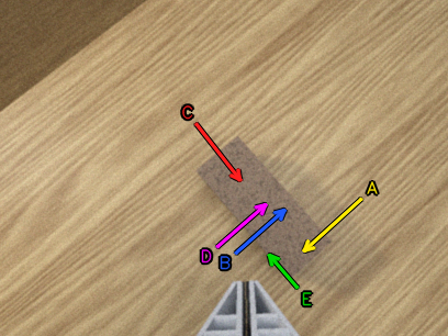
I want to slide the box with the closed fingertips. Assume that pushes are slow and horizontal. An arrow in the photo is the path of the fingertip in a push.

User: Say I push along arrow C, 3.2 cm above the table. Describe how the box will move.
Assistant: It slides along with almost no turn.
